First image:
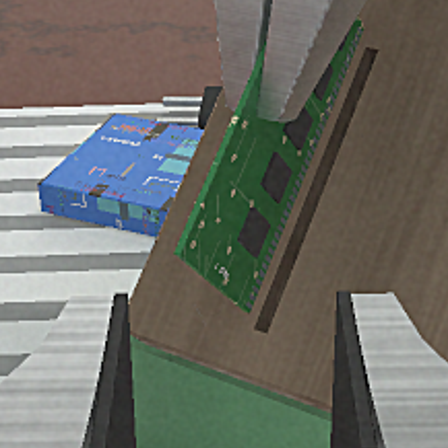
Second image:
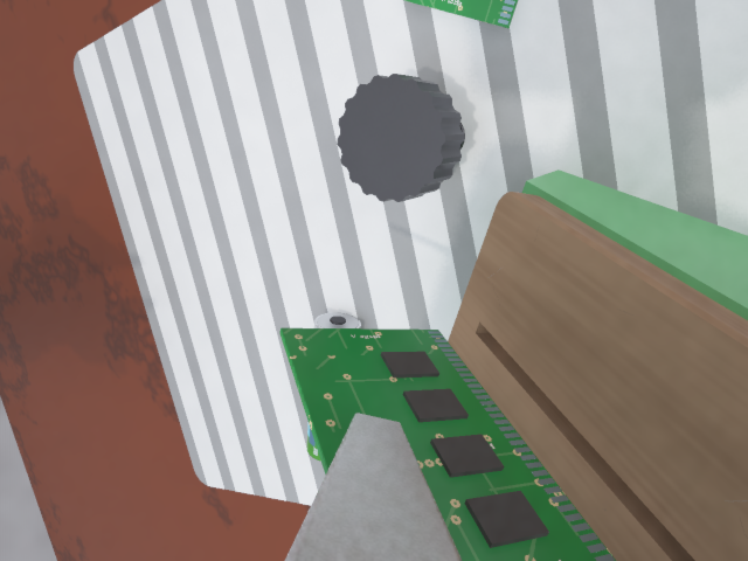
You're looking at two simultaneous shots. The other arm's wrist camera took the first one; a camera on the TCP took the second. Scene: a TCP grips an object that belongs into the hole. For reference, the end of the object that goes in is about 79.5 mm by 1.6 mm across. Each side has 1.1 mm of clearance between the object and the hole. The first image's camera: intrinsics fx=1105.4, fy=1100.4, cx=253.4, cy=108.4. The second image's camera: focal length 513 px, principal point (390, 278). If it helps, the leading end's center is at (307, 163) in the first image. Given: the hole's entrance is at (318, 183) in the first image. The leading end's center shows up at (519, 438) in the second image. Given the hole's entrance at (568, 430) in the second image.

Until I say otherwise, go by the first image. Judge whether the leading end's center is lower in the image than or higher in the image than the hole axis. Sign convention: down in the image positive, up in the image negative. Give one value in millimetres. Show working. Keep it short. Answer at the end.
Leading end at (307, 163), hole at (318, 183)
Gap along the axis ≈ 13.3 mm
Pushed straight in, it lands at (321, 183)
Its miss has a component of 0.7 px down in the image
Scale that way ≈ 3.55 px/mm
Offset = 0.7 / 3.55 = 0.2 mm
So: 0.2
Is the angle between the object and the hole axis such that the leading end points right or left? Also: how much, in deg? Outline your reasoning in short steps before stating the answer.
Leading end at (307, 163)
30 mm back along its center line: (268, 112)
If it were straight, that would be at (268, 112)
The difference has a component of 0.2 px right
At about 4.26 px/mm, that's 0.2 / 4.26 = 0.0 mm
Its rear end leans asin(0.0 / 30) = 0° that way
So: 0°
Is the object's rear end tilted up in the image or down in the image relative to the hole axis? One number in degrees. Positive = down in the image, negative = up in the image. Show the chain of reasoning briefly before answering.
Leading end at (307, 163)
30 mm back along its center line: (268, 112)
If it were straight, that would be at (268, 112)
The difference has a component of 0.2 px up in the image
At about 3.94 px/mm, that's 0.2 / 3.94 = 0.1 mm
Its rear end leans asin(0.1 / 30) = 0° that way
So: 0
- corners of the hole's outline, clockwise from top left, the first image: (365, 47), (378, 49), (267, 333), (253, 329)
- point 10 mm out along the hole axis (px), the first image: (307, 168)
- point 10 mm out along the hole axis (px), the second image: (532, 433)
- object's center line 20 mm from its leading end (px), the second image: (437, 447)
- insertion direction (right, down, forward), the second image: [0.90, 0.05, 0.43]
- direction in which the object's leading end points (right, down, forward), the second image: [0.90, 0.05, 0.43]
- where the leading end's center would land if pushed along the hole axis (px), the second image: (567, 433)
